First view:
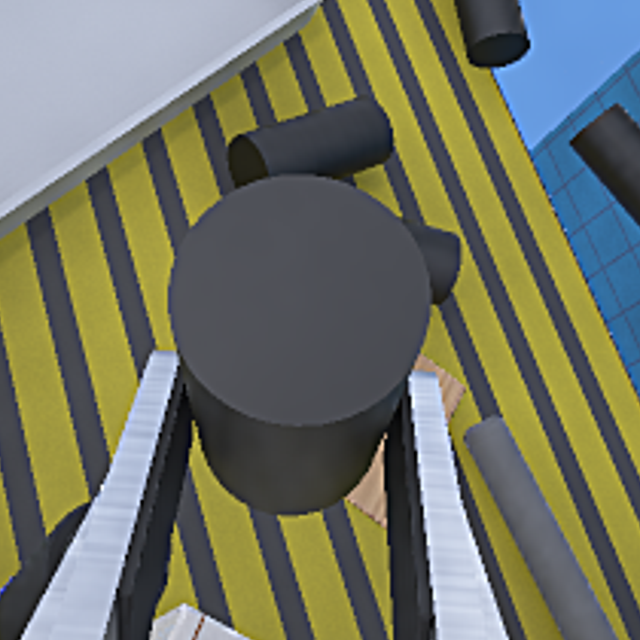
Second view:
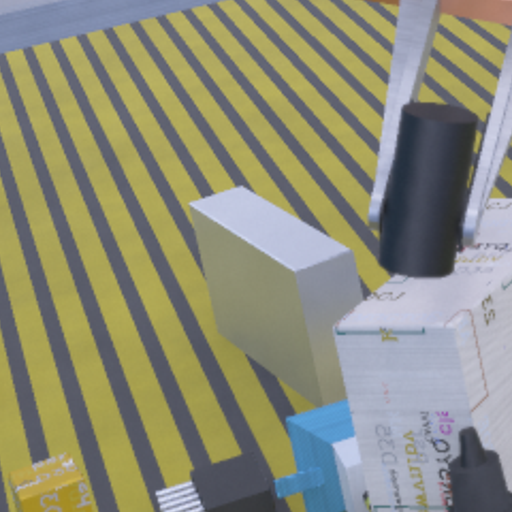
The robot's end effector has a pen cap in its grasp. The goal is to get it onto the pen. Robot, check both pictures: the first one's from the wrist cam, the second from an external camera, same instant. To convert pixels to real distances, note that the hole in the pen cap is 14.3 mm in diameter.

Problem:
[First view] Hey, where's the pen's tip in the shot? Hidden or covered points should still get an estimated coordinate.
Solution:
(142, 534)
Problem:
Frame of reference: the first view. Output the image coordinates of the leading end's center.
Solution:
(289, 421)
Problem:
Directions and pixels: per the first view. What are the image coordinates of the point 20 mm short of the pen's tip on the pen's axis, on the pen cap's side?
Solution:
(184, 498)
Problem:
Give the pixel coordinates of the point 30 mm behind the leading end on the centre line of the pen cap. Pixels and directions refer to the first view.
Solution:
(297, 325)
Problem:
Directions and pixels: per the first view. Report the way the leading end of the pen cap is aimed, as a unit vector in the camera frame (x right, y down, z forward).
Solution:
[-0.03, 0.46, 0.89]
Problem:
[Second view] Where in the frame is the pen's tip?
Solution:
(467, 430)
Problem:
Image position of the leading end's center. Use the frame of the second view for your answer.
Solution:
(415, 266)
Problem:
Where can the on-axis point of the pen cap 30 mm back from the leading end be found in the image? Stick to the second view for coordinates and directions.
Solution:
(435, 141)
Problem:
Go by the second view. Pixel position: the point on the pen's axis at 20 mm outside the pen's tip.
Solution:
(451, 353)
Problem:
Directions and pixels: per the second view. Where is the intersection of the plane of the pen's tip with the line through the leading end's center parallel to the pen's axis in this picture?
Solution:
(450, 437)
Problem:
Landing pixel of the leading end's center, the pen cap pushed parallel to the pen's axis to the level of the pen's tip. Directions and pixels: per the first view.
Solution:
(172, 518)
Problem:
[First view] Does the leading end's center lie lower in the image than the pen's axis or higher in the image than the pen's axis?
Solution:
higher
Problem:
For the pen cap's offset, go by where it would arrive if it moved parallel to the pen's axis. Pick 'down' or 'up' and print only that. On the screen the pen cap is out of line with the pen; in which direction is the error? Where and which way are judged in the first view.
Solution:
up
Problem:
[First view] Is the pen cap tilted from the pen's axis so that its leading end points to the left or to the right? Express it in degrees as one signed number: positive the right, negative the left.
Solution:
+19
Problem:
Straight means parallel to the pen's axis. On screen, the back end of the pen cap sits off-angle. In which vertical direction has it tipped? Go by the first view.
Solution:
Down
